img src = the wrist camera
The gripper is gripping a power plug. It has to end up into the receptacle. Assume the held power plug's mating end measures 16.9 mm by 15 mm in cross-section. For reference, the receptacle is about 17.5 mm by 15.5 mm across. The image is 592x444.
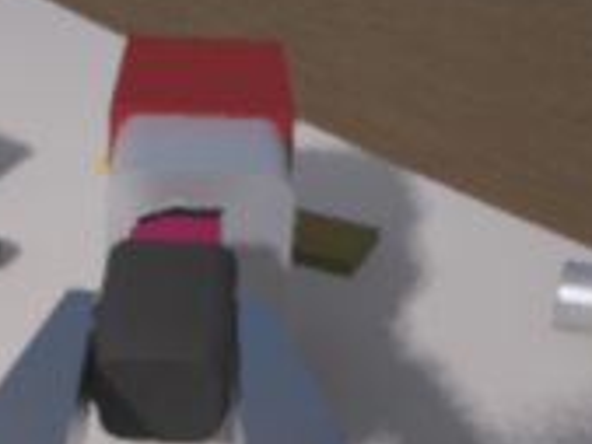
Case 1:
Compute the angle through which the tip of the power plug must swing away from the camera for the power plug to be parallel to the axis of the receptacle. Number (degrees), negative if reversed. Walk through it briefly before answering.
If it were straight, the power plug would be seen about 31° from end-on
It's seen about 38° from end-on
Its tail end leans 38 - 31 = 7° away from the camera, so its tip points towards the camera
Final answer: 7

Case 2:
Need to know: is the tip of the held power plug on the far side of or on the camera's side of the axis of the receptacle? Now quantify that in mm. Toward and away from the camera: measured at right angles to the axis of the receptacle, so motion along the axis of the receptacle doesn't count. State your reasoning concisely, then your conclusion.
Tip at x=175, y=256, receptacle at x=178, y=247
Gap along the axis ≈ 15.7 mm
Pushed straight in, it lands at x=178, y=212
Its miss has a component of 35.0 px towards the camera
Scale that way ≈ 4.68 px/mm
Offset = 35.0 / 4.68 = 7.5 mm
Final answer: Camera's side, 7.5 mm

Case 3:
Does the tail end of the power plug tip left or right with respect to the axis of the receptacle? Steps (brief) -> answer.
Tip at x=175, y=256
30 mm back along its center line: x=161, y=379
If it were straight, that would be at x=168, y=362
The difference has a component of 6.4 px left
At about 7.11 px/mm, that's 6.4 / 7.11 = 0.9 mm
Its tail end leans asin(0.9 / 30) = 2° that way, so its tip points right
Final answer: Left
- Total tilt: 7°
